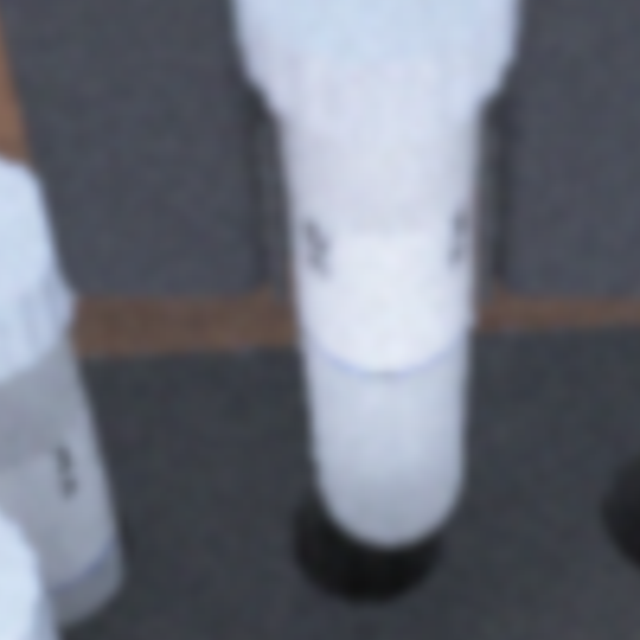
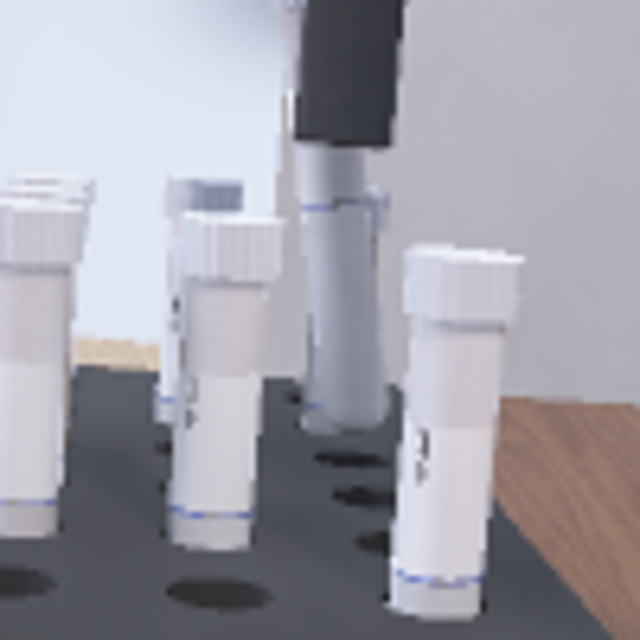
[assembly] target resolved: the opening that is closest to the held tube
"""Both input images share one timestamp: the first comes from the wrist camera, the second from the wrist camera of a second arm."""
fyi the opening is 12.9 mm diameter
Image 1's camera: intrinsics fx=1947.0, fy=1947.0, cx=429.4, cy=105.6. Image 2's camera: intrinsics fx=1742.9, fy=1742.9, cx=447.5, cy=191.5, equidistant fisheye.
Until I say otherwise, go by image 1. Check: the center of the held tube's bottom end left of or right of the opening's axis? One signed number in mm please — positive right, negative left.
2.0

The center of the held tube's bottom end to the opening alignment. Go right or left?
left
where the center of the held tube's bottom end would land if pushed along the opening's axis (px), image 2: (356, 462)
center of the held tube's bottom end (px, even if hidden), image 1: (390, 494)
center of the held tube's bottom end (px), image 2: (358, 433)
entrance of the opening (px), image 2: (350, 459)

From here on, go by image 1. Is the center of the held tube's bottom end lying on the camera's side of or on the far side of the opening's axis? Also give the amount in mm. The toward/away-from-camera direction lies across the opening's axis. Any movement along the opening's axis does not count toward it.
0.7 mm to the far side
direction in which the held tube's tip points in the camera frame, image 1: [-0.01, 0.51, 0.86]
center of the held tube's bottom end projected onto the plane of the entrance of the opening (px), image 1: (391, 524)
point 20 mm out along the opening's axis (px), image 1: (361, 400)
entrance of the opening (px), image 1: (367, 533)
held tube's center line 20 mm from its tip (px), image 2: (345, 313)
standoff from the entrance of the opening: 4.8 mm

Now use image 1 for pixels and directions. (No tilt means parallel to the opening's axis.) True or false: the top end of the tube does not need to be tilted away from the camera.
False

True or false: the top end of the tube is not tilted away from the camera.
True
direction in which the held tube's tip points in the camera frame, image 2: [0.10, 0.99, 0.09]
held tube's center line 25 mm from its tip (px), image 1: (387, 373)
